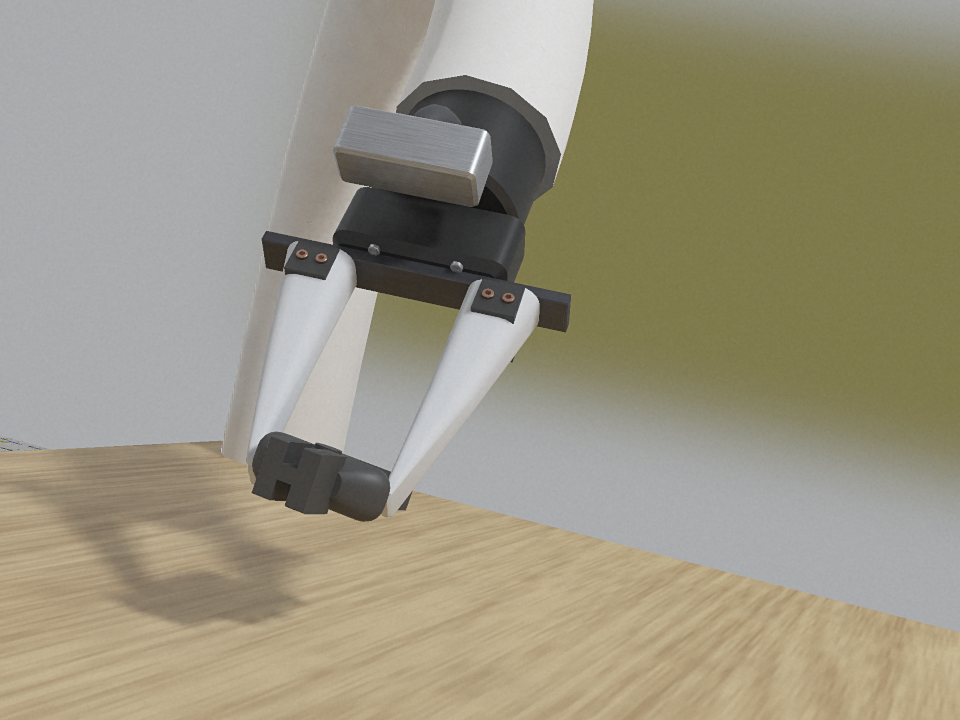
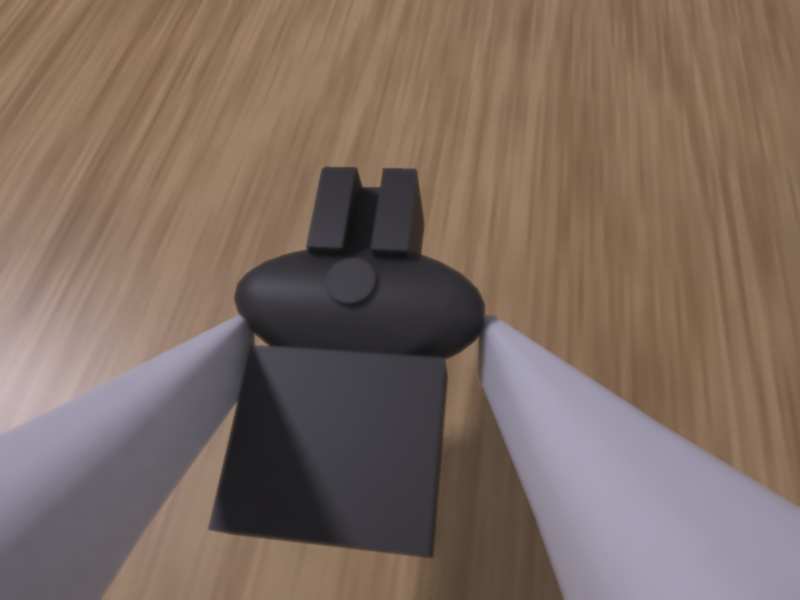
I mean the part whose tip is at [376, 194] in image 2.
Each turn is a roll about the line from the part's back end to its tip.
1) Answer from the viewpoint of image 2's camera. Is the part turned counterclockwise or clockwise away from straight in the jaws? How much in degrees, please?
6.5° counterclockwise
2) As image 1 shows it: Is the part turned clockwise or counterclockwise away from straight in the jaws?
Clockwise
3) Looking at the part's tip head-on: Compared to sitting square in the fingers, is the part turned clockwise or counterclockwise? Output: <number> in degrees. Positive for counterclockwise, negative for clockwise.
-6.5
